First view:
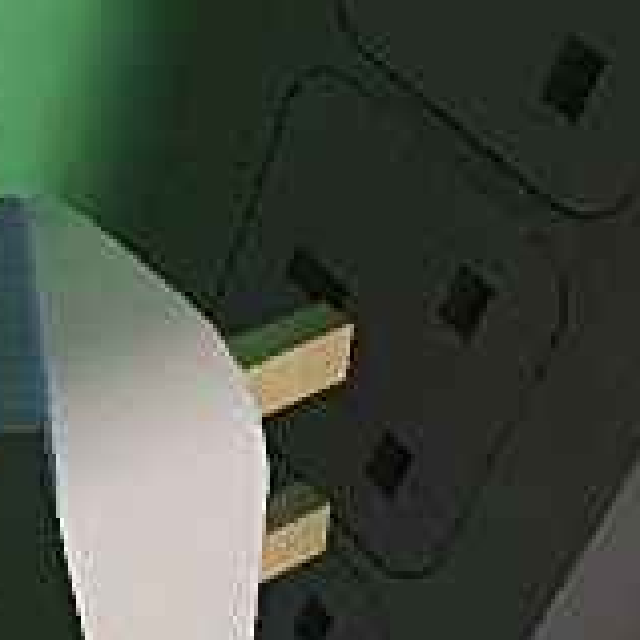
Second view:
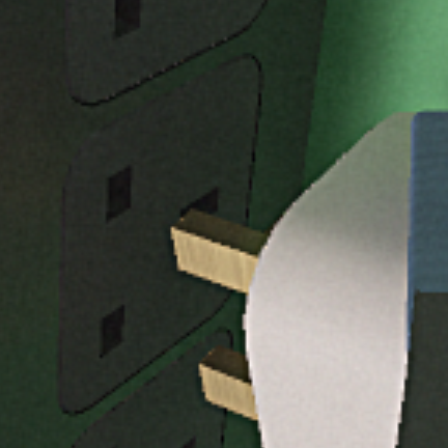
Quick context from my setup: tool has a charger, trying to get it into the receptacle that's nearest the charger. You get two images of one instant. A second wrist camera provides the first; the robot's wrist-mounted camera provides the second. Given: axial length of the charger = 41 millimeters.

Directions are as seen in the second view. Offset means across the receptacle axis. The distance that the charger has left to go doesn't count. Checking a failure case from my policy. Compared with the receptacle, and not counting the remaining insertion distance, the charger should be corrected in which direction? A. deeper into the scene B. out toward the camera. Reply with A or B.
A

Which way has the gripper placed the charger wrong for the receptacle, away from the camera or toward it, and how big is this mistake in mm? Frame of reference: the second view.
Toward the camera, 1.9 mm.

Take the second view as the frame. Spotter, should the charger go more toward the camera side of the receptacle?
No

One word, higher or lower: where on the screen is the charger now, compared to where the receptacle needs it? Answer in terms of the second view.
higher

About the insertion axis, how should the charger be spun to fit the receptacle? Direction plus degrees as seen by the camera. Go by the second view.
CW 9°

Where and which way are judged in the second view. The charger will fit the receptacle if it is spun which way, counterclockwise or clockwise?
clockwise

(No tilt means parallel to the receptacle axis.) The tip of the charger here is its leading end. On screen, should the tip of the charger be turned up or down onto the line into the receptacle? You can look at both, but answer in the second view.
up

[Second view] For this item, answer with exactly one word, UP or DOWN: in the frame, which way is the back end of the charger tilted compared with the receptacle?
UP

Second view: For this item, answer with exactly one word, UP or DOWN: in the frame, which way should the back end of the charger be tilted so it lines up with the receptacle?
DOWN

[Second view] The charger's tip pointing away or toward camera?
away
